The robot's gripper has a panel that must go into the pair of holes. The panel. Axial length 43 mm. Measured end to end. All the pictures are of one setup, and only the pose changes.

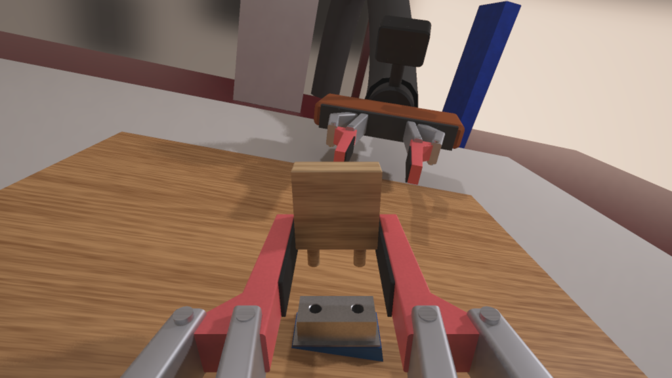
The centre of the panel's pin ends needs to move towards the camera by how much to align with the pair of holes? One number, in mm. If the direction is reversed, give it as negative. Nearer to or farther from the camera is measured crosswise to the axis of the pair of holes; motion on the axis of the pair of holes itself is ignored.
0.0
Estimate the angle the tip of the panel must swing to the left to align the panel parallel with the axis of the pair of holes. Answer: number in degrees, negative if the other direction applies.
0
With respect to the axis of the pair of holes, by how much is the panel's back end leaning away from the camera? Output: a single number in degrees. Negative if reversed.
0
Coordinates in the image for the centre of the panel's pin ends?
(336, 264)
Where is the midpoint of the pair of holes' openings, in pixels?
(336, 308)
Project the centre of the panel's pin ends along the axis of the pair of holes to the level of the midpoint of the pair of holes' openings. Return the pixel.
(336, 308)

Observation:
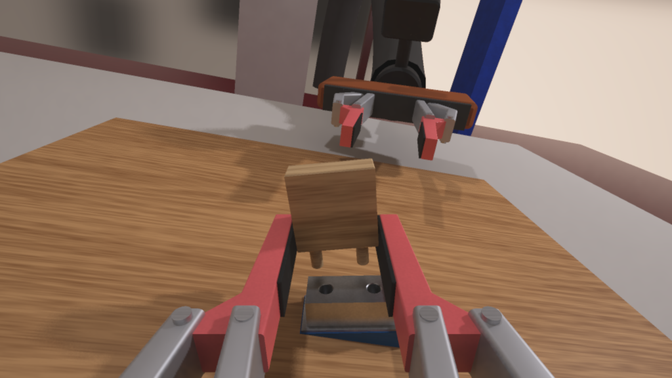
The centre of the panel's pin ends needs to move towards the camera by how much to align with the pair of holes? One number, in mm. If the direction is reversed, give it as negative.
9.2
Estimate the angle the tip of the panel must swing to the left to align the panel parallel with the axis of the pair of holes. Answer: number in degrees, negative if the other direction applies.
4
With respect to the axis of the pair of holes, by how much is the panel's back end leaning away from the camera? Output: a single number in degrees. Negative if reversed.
0
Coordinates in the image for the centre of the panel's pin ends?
(340, 264)
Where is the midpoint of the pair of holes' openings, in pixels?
(349, 288)
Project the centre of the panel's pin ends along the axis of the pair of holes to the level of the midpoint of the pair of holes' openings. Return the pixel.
(340, 273)

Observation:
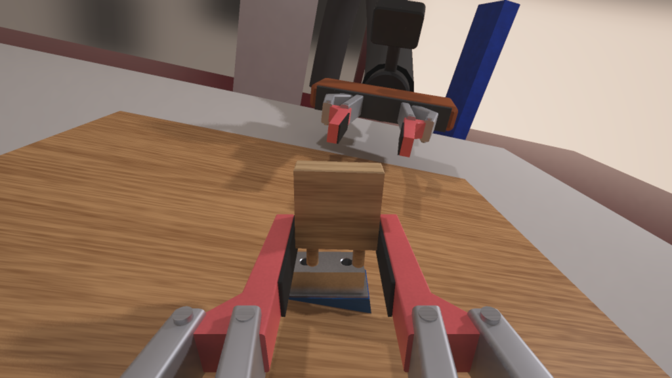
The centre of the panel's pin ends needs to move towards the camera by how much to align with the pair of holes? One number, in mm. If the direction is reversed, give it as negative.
-12.8
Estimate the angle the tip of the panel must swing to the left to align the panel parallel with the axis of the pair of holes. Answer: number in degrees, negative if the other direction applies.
-1
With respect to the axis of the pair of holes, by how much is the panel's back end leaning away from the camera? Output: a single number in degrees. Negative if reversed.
0
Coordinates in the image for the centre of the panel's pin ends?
(335, 264)
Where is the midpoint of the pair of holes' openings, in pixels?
(326, 261)
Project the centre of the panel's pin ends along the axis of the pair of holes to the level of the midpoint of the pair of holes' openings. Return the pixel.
(335, 280)

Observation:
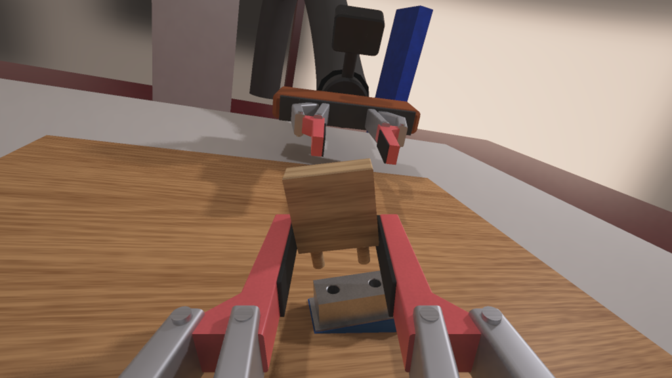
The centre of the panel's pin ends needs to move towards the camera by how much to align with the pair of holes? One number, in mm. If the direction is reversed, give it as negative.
-1.9
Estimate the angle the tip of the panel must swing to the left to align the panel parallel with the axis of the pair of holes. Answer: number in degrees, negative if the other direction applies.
7
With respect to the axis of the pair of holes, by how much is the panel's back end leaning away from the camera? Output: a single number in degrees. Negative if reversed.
-2
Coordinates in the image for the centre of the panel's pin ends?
(341, 264)
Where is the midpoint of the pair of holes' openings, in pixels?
(354, 286)
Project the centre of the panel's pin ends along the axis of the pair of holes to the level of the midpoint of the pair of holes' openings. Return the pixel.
(341, 288)

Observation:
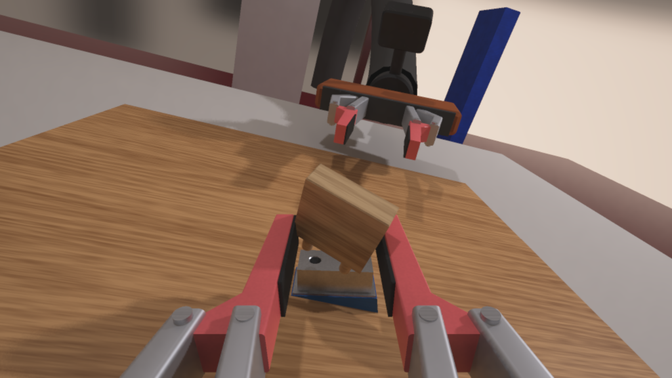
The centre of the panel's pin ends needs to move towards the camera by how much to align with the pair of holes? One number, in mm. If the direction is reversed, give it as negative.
-9.2
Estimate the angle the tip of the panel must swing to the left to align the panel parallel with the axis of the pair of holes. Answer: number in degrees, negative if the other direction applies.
-12
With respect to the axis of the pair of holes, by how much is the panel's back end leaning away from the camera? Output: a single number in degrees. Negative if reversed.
-23
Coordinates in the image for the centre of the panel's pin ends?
(325, 258)
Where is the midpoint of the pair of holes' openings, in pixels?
(335, 260)
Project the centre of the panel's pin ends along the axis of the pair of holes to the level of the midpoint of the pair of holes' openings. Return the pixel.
(324, 273)

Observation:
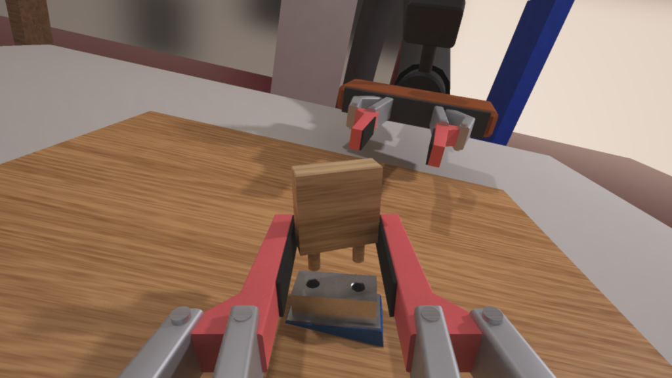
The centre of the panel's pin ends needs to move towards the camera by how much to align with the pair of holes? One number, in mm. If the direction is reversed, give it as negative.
3.6
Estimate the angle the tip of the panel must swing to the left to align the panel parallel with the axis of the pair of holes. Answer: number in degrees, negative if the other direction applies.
0
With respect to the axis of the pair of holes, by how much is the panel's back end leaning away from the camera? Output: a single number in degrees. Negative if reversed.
0
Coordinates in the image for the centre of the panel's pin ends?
(336, 264)
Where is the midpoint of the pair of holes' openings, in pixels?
(335, 285)
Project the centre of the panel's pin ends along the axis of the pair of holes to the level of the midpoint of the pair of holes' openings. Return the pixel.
(336, 279)

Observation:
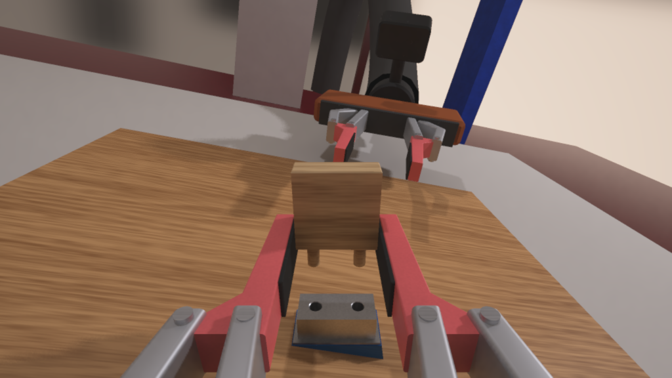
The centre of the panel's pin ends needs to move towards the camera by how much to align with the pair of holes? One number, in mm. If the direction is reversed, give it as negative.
0.2
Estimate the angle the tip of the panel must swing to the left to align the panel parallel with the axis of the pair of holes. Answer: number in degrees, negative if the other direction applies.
0
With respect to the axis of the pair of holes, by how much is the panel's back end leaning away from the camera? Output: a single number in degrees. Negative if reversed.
0
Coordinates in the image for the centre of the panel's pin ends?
(336, 264)
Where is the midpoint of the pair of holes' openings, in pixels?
(336, 306)
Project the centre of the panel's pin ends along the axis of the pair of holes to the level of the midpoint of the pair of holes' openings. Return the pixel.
(336, 305)

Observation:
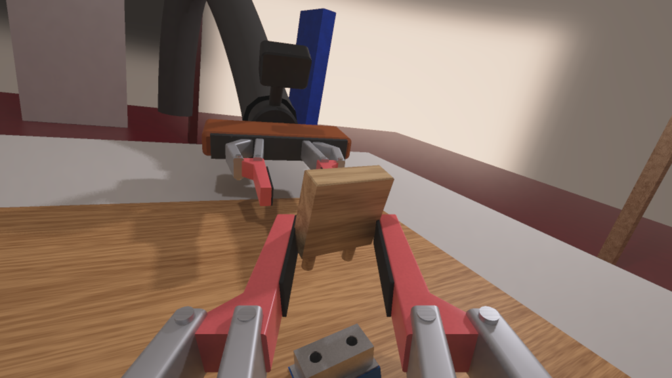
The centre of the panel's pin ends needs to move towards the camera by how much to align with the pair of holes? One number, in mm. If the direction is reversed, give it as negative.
5.9
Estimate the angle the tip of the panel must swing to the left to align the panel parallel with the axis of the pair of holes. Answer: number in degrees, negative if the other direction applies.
-12
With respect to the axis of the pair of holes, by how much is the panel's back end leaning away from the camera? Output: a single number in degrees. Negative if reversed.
-7
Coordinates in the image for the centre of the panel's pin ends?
(327, 262)
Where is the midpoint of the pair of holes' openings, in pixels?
(334, 348)
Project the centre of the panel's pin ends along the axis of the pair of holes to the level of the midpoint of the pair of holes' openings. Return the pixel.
(328, 337)
